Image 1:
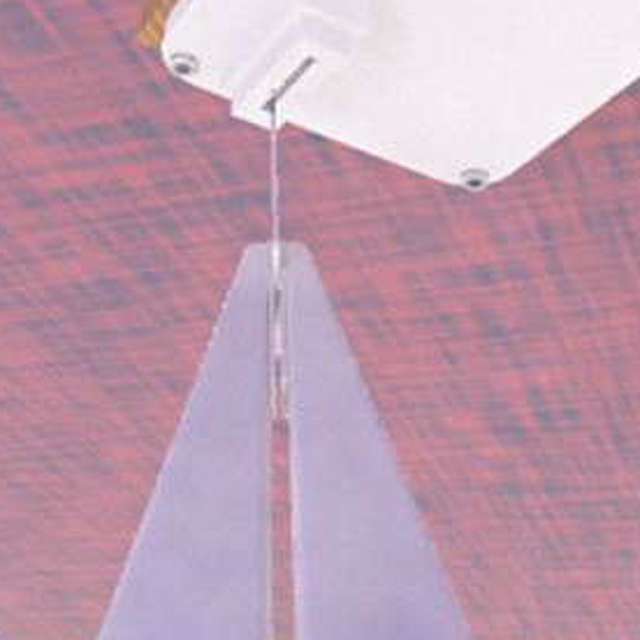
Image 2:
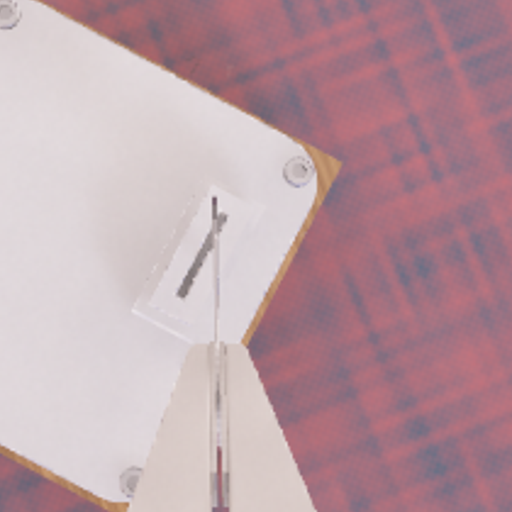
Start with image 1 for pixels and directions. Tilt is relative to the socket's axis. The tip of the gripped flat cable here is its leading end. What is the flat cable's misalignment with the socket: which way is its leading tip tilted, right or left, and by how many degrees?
Left, 3 degrees
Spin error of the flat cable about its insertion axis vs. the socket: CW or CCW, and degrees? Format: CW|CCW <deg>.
CCW 31
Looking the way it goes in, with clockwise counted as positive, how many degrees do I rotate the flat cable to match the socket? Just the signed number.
+31
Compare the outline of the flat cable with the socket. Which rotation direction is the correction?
Clockwise
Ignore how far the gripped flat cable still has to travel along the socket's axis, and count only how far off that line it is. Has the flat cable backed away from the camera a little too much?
Yes
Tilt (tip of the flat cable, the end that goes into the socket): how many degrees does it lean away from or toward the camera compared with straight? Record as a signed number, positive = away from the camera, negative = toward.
30°
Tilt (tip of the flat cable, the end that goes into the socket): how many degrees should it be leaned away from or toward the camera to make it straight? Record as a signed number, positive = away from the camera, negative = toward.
-30°
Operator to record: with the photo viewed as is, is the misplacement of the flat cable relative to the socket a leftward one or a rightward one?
Leftward
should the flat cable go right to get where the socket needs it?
yes
